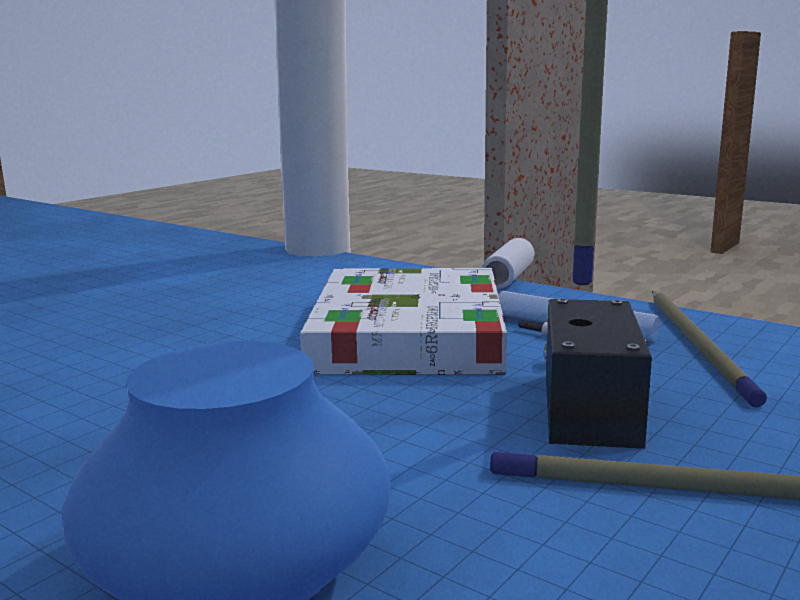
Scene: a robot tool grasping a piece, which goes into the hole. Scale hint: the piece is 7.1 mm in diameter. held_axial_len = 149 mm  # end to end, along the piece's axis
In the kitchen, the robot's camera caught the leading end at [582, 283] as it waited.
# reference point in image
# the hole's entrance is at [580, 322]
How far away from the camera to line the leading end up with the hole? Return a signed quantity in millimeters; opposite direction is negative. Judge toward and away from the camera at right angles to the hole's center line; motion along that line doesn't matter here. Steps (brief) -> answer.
Leading end at [582, 283], hole at [580, 322]
Gap along the axis ≈ 14.9 mm
Pushed straight in, it lands at [580, 322]
Its miss has a component of 0.5 px farther from the camera
Scale that way ≈ 0.82 px/mm
Offset = 0.5 / 0.82 = 0.6 mm
So: -0.6

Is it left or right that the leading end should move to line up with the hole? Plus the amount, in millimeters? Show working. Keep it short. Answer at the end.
Leading end at [582, 283], hole at [580, 322]
Gap along the axis ≈ 14.9 mm
Pushed straight in, it lands at [580, 322]
Its miss has a component of 0.3 px left
Scale that way ≈ 2.75 px/mm
Offset = 0.3 / 2.75 = 0.1 mm
So: right, 0.1 mm

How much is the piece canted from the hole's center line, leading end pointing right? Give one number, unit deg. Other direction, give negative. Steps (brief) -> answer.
Leading end at [582, 283]
50 mm back along its center line: [589, 145]
If it were straight, that would be at [588, 145]
The difference has a component of 0.8 px right
At about 2.93 px/mm, that's 0.8 / 2.93 = 0.3 mm
Its top leans asin(0.3 / 50) = 0° that way
So: 0
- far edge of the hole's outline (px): [580, 319]
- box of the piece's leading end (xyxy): [574, 281, 589, 285]
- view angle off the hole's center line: 72 deg
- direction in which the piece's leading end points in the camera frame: [0.01, 0.96, 0.28]
